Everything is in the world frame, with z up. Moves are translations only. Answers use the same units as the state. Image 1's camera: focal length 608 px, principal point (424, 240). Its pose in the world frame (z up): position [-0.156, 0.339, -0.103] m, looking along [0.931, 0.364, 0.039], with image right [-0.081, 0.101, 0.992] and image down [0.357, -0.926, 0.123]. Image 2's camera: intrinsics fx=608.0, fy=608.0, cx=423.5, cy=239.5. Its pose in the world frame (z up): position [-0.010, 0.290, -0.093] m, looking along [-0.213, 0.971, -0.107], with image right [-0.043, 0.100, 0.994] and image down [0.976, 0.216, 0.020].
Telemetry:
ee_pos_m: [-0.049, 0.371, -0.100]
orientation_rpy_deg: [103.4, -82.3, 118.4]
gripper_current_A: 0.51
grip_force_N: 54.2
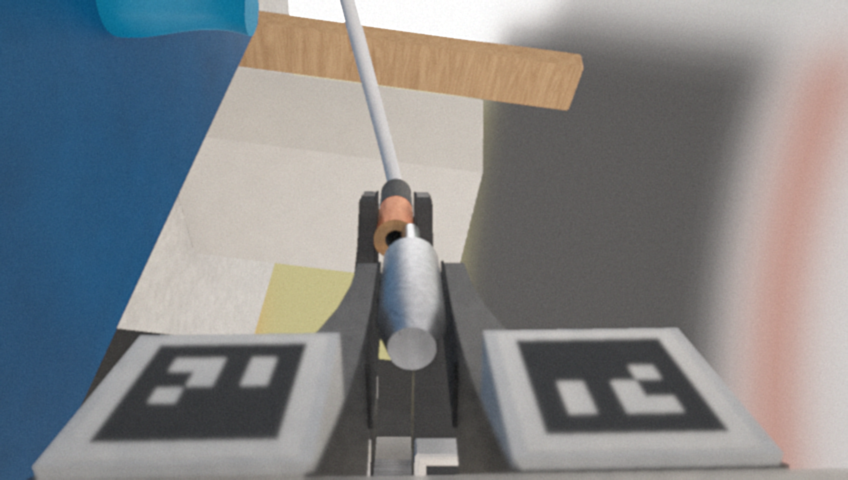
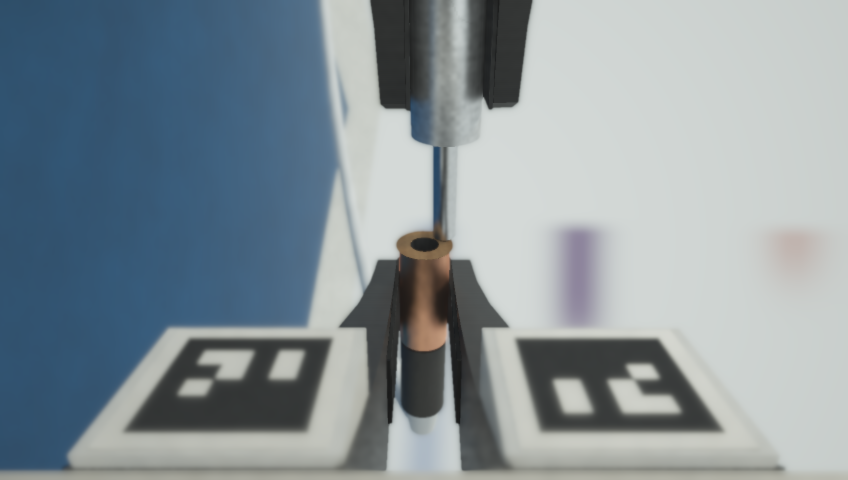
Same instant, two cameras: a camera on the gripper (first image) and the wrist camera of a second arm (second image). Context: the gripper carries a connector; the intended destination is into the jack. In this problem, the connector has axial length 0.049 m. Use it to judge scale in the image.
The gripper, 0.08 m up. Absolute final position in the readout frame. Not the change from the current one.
[-0.049, 0.371, -0.020]
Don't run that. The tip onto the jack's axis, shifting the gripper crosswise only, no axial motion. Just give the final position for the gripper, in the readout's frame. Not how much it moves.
[-0.048, 0.369, -0.103]
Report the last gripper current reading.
0.51 A
